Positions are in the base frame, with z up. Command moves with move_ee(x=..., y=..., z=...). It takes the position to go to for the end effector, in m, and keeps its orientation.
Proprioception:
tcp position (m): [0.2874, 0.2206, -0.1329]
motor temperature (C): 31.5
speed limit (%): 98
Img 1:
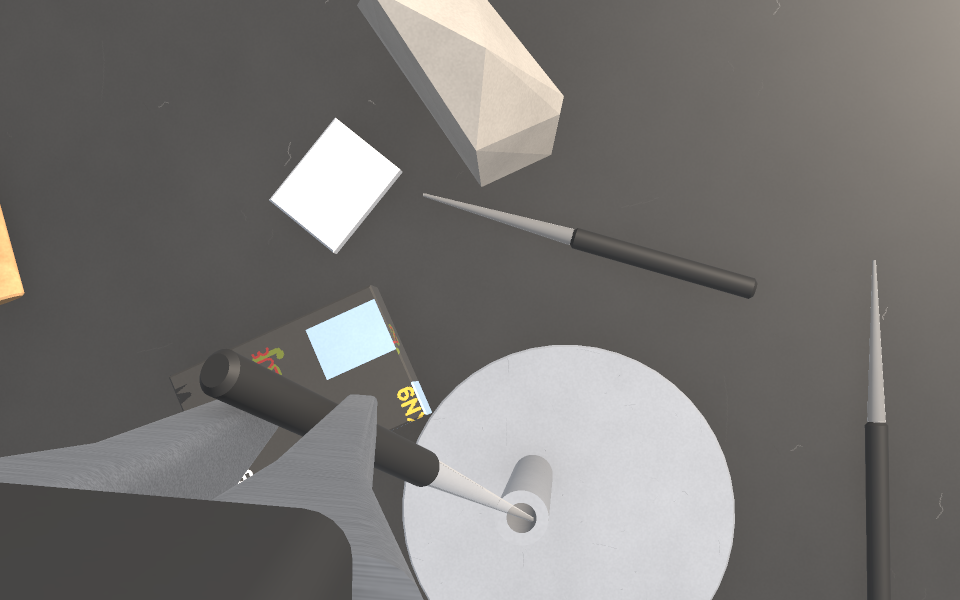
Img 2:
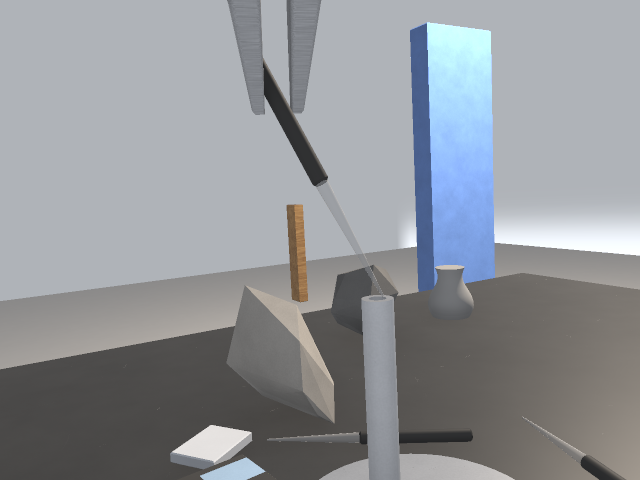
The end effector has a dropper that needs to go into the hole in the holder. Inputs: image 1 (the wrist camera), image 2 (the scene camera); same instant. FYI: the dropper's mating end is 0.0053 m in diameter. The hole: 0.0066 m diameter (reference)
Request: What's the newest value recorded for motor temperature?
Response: 31.5 C
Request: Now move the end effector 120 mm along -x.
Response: move_ee(x=0.1674, y=0.2206, z=-0.1329)
